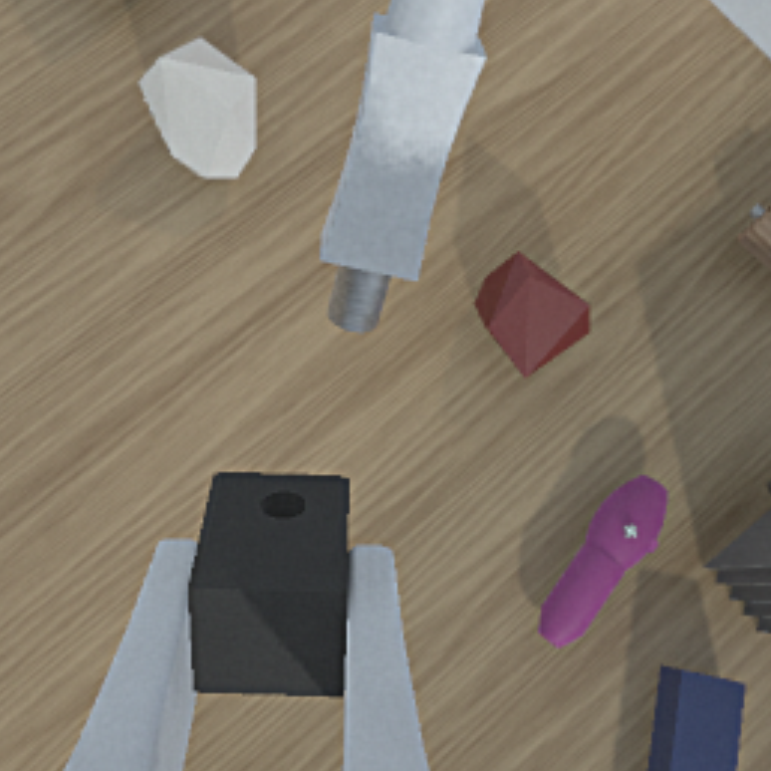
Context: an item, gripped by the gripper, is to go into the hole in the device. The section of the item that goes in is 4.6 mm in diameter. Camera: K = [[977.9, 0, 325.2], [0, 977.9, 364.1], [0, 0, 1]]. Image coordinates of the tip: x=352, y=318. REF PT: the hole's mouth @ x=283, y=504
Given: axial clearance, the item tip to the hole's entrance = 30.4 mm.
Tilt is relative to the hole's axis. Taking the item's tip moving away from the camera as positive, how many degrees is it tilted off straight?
6°
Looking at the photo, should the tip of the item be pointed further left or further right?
It should be pointed further right.
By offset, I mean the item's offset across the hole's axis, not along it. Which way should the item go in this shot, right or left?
It should go left.
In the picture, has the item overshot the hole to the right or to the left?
It has overshot to the right.
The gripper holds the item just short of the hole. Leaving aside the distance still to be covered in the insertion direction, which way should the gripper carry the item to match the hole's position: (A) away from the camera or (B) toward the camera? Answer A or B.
A
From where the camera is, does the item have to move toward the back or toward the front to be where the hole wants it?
back
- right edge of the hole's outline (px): x=306, y=505
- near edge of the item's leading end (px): x=352, y=332
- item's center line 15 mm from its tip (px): x=395, y=158
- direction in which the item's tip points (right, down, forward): [-0.21, 0.82, 0.53]
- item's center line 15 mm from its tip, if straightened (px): x=358, y=148
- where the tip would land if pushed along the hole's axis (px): x=341, y=591
